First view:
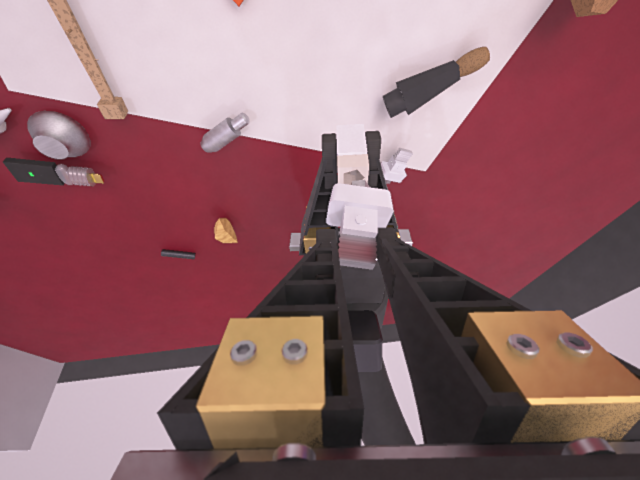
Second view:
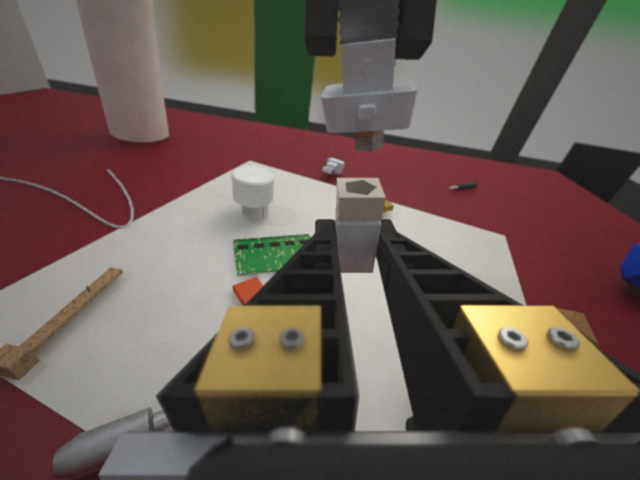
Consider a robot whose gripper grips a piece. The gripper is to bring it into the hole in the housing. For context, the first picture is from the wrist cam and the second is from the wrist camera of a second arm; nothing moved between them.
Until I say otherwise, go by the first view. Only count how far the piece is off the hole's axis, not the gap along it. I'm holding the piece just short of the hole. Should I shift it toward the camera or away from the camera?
I should shift it away from the camera.
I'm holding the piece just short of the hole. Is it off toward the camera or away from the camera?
It's off toward the camera.
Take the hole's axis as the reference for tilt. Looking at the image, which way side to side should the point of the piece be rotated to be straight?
Left
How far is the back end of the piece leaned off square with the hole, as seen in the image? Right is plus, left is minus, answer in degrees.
-6°
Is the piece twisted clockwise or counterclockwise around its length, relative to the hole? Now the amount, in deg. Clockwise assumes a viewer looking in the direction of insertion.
8° clockwise
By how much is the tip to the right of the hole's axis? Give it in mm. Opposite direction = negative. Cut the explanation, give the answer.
2.7
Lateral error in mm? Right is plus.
2.7 mm
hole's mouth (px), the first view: (353, 178)
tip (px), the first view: (359, 186)
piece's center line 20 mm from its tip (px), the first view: (357, 222)
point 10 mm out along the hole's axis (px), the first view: (354, 193)
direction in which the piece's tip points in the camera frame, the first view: [0.11, -0.84, 0.53]
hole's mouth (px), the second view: (359, 187)
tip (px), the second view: (367, 147)
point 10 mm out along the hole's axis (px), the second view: (362, 157)
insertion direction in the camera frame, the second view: [0.00, 0.78, 0.62]
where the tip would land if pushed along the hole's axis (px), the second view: (364, 179)
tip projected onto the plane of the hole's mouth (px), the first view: (358, 168)
